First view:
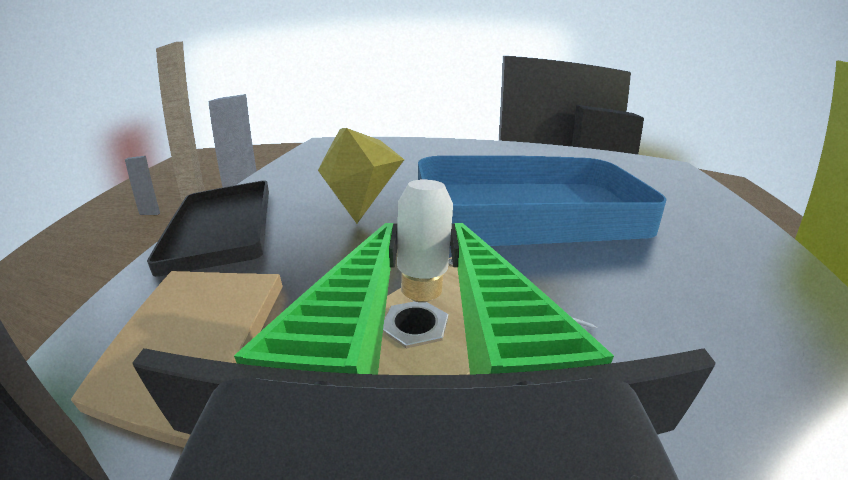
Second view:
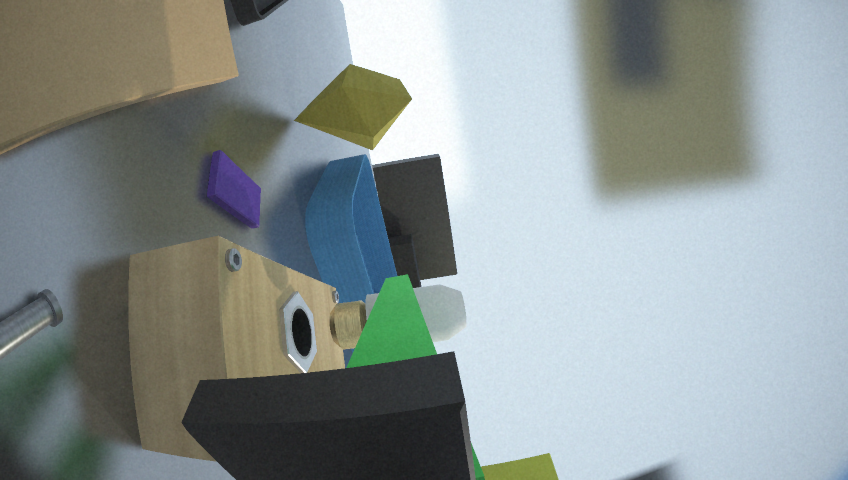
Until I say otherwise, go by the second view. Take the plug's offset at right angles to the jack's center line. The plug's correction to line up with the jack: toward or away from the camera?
Toward
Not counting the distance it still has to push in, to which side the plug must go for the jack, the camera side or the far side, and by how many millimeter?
To the camera side, 5 mm.
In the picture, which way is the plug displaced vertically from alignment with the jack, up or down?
Up
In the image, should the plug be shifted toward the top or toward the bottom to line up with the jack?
Toward the bottom
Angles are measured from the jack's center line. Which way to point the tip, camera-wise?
Away from the camera.
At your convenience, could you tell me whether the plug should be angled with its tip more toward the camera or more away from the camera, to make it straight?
Away
